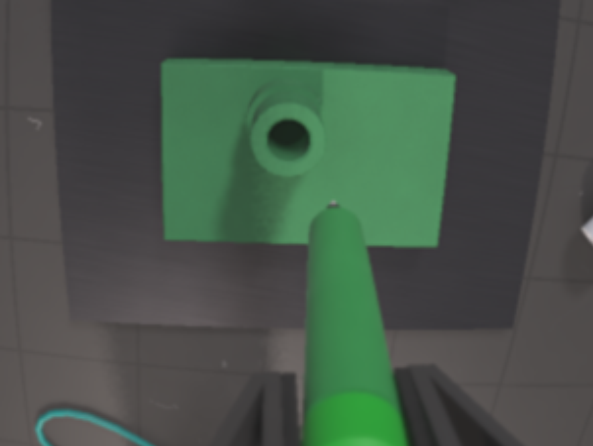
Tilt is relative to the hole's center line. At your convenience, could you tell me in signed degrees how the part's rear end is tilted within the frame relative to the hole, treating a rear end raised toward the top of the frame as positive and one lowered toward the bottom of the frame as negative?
+3°

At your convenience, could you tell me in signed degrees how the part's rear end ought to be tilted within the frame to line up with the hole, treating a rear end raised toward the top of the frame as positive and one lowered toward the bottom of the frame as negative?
-3°

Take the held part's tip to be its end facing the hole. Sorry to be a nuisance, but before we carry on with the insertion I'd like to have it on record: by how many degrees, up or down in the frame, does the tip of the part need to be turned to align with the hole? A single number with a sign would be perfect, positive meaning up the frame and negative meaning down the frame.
+3°

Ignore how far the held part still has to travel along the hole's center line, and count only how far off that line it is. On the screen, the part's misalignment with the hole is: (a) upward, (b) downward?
(b) downward

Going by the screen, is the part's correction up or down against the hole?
The correction is up on the screen.

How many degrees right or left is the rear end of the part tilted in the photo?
4° left.

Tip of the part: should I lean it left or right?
Left.

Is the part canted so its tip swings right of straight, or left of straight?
Right

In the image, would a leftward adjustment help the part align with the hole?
Yes

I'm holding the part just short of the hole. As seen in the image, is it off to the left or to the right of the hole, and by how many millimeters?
To the right, 10 mm

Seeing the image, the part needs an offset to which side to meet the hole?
The left
